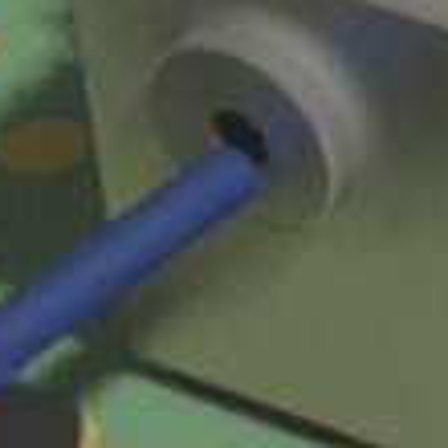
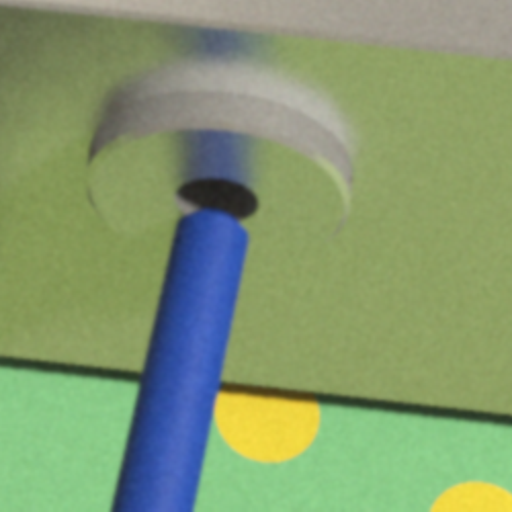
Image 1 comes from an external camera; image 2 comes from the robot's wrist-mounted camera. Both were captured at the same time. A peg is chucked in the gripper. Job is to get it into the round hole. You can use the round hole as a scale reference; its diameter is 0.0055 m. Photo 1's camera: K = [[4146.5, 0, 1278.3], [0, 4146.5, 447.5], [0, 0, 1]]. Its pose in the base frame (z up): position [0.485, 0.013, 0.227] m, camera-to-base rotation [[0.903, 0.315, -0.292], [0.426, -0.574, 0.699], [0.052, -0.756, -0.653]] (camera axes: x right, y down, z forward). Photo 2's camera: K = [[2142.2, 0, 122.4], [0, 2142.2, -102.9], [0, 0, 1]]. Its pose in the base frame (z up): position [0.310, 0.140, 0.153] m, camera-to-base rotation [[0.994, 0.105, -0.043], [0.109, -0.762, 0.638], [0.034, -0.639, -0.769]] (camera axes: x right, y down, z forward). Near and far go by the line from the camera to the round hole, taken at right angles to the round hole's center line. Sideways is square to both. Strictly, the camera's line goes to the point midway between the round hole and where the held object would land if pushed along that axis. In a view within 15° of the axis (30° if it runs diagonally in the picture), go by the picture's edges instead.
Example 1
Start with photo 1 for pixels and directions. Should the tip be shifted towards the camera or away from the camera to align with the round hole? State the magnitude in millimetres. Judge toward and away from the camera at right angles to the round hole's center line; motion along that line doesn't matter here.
2 mm towards

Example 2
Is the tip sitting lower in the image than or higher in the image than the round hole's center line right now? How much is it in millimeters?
2 mm lower

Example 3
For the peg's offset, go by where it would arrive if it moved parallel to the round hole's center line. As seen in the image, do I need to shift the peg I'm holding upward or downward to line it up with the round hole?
upward

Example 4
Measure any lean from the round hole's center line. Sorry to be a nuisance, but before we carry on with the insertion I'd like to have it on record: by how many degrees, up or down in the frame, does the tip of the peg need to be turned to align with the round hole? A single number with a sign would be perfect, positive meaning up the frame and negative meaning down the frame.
+4°

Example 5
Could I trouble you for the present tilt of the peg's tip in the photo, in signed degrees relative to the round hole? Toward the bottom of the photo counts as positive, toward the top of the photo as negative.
+4°

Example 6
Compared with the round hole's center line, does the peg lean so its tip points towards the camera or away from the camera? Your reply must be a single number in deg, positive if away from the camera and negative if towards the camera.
-4

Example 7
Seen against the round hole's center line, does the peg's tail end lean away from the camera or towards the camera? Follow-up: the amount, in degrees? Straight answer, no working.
4° away
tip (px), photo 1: [239, 167]
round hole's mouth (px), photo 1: [238, 140]
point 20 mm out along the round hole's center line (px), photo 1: [75, 282]
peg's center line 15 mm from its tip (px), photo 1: [102, 267]
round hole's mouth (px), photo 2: [216, 200]
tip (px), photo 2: [214, 224]
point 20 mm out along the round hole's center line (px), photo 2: [189, 488]
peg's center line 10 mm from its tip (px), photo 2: [184, 358]
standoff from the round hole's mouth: 0 mm
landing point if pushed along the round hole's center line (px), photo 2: [214, 220]
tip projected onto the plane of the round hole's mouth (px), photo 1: [242, 165]
